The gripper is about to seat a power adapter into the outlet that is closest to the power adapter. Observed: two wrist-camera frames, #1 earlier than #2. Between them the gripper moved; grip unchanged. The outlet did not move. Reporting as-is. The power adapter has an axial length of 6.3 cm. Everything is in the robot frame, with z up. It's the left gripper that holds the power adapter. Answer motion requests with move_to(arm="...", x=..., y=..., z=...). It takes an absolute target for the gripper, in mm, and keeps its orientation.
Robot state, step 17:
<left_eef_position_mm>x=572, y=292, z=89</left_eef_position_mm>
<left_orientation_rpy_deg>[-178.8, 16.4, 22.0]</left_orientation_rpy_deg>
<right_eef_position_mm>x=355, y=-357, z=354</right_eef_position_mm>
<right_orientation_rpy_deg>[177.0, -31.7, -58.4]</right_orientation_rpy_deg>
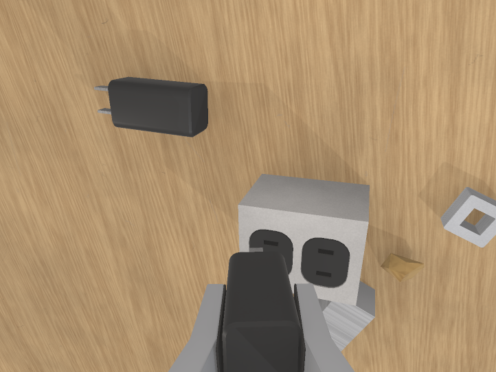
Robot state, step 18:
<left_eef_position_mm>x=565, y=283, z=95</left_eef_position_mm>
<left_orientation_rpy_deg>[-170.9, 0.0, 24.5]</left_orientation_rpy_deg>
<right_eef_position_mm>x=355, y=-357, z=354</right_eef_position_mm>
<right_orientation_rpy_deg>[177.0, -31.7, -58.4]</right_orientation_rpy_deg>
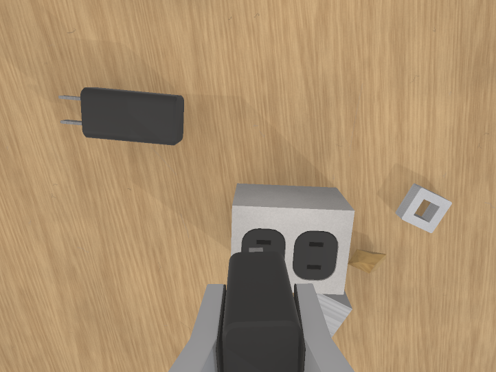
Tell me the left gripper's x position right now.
565 mm
